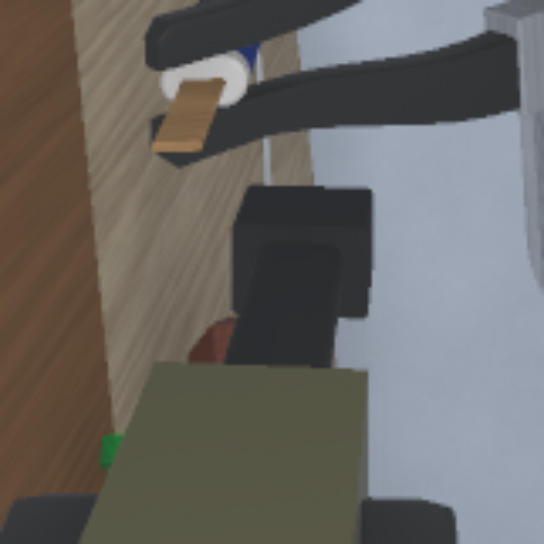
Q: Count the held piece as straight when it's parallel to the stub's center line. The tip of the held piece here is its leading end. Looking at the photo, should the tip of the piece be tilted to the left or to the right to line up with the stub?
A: To the left.
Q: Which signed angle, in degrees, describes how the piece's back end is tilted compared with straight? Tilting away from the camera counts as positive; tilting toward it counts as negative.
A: -3°
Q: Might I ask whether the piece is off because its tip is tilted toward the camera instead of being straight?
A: No
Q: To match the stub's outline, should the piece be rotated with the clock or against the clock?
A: against
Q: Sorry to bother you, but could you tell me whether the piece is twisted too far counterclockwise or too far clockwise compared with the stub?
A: Clockwise
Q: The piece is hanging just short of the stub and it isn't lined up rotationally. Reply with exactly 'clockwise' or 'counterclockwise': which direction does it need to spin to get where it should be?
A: counterclockwise
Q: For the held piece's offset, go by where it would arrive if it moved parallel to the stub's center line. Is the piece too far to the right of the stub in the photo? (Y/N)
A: Y
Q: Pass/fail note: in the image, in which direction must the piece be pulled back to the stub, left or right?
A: Left
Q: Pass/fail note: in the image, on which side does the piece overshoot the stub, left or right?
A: Right
